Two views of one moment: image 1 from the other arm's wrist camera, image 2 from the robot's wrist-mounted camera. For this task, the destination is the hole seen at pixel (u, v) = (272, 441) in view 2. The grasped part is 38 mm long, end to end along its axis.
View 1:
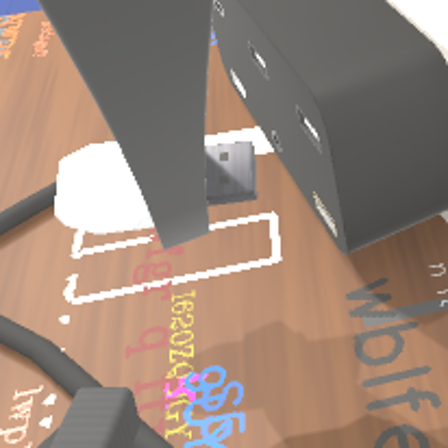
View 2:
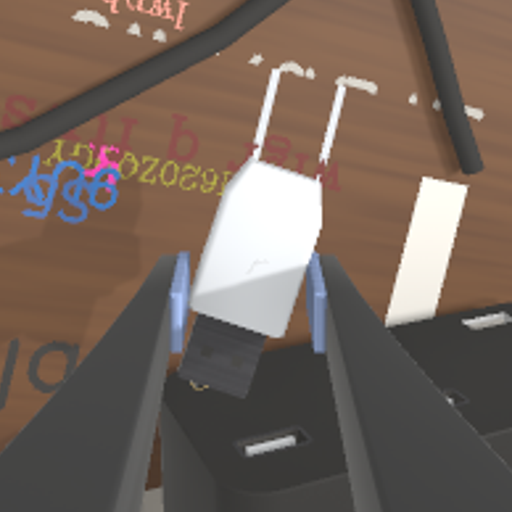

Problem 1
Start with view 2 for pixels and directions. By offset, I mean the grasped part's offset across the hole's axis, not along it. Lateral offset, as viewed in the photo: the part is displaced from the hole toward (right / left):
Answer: Left
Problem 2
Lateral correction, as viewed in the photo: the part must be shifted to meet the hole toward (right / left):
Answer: Right
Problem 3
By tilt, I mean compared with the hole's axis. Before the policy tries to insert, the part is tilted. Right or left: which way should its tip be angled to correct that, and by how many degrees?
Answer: Right, 20 degrees
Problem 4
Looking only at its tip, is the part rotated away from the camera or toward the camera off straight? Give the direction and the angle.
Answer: Toward the camera, 7°
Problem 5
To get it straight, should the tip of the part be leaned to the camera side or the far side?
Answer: Lean it 7° to the far side.
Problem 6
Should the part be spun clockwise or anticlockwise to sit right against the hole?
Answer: anticlockwise
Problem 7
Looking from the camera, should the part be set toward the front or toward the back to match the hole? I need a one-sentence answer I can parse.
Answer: It should be set toward the back.
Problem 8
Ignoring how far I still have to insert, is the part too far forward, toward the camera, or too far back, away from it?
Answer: It's too far forward.
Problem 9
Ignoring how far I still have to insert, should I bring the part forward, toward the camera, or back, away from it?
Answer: I should bring it back.
